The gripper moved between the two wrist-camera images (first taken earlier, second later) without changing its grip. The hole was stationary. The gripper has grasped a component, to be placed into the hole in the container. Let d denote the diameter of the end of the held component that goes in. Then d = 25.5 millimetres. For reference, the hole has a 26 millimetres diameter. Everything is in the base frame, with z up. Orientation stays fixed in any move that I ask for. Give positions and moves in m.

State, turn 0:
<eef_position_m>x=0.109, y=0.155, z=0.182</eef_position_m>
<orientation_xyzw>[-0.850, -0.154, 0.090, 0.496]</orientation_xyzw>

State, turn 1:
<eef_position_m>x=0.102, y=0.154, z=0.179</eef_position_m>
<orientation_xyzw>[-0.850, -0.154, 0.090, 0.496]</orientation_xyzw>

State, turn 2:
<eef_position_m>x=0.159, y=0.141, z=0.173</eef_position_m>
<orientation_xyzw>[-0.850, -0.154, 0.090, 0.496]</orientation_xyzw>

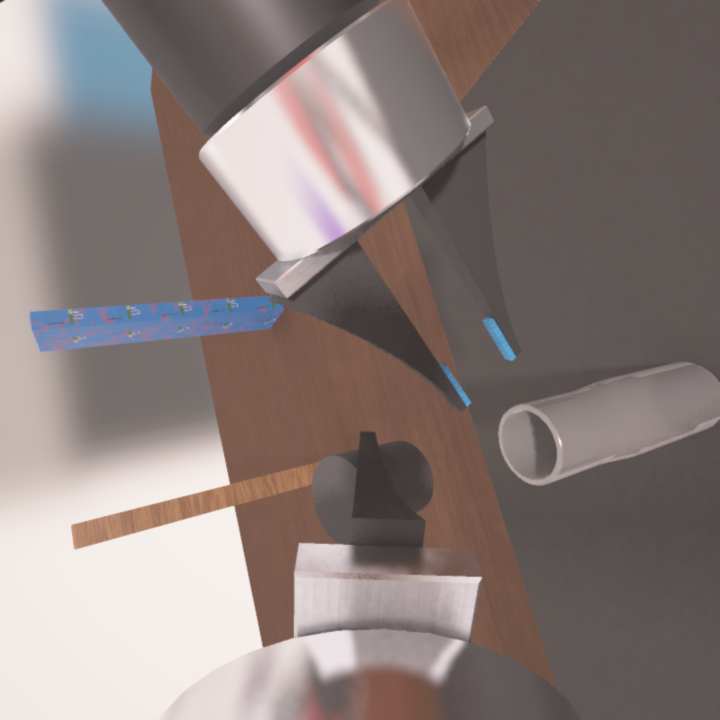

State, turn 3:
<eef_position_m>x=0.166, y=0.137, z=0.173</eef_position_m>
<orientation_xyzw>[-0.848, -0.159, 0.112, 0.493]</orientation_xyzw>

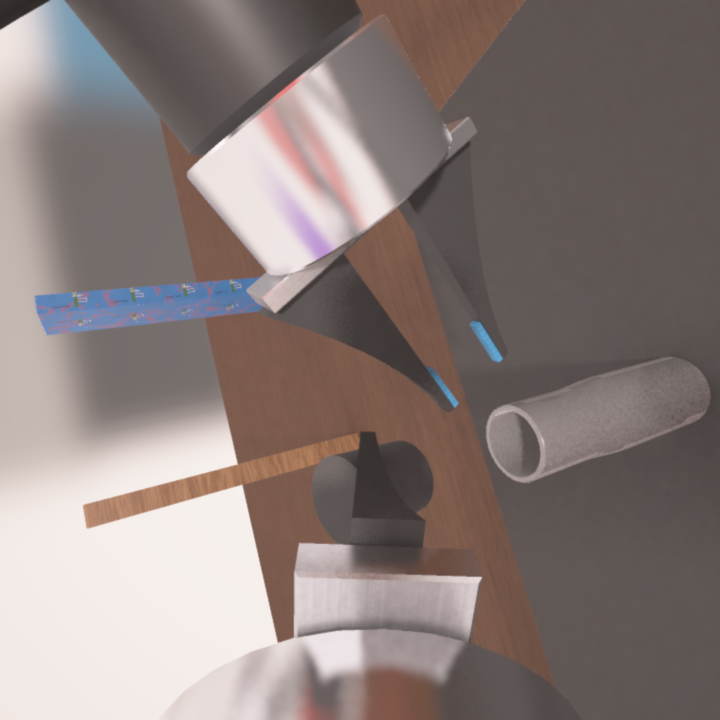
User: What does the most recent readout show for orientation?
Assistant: [-0.848, -0.159, 0.112, 0.493]

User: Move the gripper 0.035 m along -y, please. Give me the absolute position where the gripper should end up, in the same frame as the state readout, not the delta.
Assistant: x=0.166, y=0.102, z=0.173

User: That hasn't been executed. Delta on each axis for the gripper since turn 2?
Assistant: x=0.007, y=-0.004, z=0.000
